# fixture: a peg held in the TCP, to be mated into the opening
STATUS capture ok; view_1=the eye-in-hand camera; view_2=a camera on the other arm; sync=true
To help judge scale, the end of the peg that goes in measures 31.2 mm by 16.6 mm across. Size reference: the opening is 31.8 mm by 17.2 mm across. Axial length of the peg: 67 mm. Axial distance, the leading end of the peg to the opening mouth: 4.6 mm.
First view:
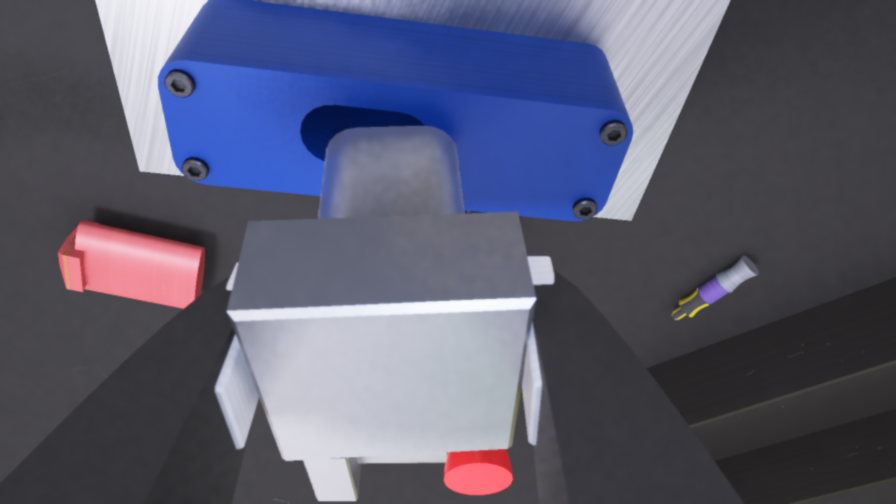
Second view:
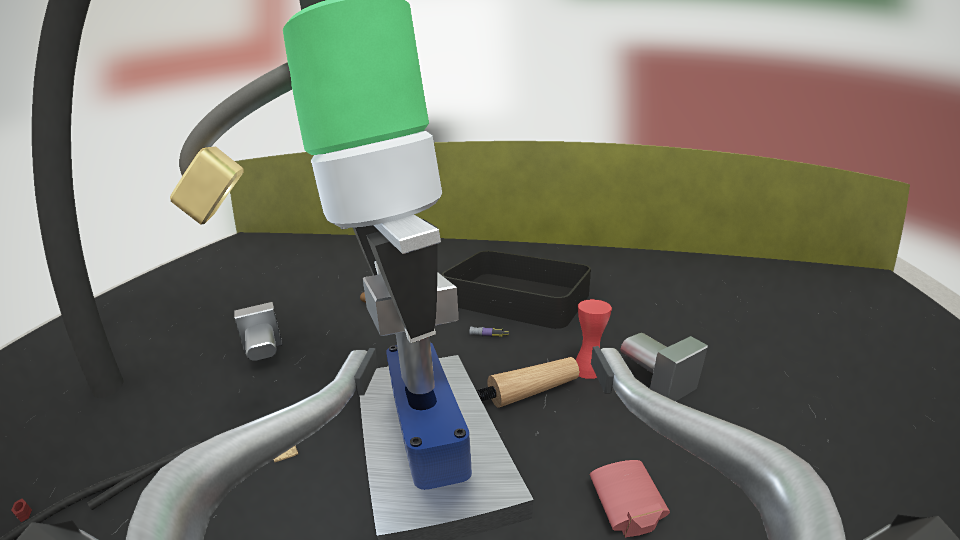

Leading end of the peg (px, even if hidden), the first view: [392, 153]
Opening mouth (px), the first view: [366, 138]
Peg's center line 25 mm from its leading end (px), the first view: [392, 223]
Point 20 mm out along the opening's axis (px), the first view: [358, 190]
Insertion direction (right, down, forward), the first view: [0.00, -0.70, 0.71]
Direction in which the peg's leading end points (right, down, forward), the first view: [-0.06, -0.71, 0.70]
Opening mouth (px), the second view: [420, 394]
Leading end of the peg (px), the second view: [417, 382]
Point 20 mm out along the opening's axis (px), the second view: [417, 367]
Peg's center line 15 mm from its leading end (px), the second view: [415, 361]
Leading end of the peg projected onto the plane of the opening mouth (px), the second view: [418, 388]
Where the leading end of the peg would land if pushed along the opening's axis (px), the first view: [393, 142]
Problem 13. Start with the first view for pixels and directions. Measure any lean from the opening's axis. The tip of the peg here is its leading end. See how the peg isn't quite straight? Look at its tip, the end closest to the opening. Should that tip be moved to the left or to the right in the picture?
Right
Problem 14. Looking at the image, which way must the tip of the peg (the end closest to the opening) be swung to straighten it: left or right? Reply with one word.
right
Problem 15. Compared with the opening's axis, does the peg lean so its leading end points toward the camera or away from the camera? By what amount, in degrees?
Toward, 0.2 deg
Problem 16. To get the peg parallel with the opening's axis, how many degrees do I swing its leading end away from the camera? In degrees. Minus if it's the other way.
0.2
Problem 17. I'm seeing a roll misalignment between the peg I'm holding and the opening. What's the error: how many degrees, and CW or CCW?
7.2° CCW
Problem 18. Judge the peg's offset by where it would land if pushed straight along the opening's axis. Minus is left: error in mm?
6.6 mm
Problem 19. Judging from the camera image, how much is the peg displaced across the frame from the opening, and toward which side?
6.6 mm toward the right
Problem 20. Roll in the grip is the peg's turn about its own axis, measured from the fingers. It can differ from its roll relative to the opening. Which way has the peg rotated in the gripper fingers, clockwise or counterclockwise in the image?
Clockwise
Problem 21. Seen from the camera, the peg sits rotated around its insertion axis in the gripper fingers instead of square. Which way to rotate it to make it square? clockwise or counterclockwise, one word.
counterclockwise
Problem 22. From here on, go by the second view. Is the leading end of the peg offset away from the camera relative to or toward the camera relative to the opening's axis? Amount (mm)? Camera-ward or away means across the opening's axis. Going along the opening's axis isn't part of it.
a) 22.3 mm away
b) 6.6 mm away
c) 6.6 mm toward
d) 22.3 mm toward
b
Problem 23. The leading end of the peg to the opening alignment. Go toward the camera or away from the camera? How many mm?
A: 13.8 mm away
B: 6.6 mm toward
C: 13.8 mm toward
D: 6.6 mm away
B
